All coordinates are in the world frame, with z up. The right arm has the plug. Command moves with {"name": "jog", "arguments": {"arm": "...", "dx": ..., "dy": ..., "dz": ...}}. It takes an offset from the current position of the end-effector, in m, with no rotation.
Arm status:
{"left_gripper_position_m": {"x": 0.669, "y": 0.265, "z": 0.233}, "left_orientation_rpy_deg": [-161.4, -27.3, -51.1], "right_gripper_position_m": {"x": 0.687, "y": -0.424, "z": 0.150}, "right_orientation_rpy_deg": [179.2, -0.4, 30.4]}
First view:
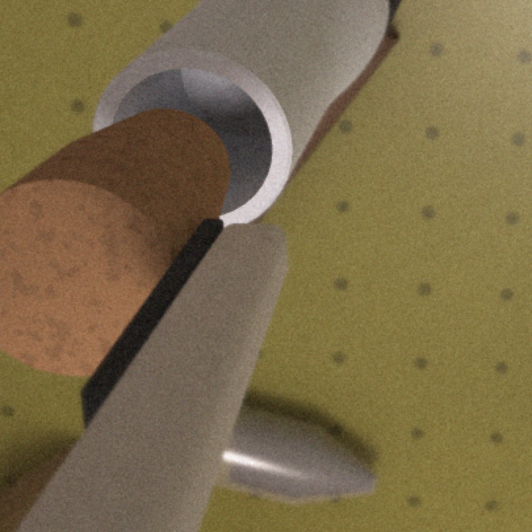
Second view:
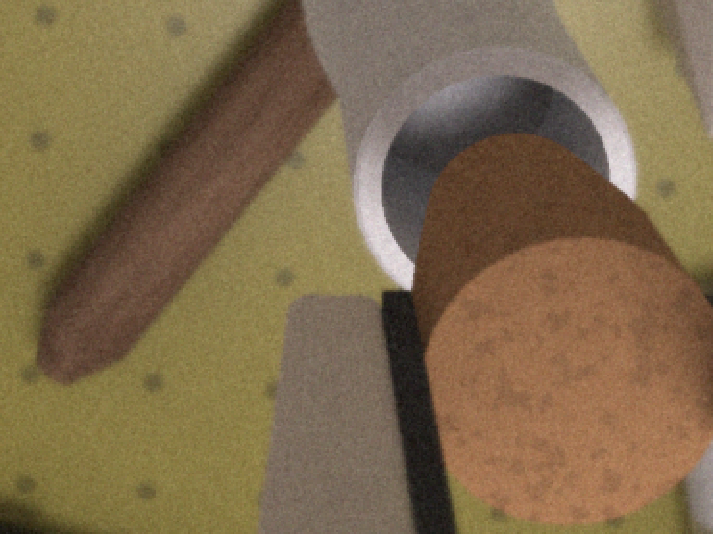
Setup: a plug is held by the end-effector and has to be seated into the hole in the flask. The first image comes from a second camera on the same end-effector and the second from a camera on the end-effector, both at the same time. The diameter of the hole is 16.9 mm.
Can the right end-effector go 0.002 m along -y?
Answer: {"name": "jog", "arguments": {"arm": "right", "dx": 0.000, "dy": -0.002, "dz": 0.000}}
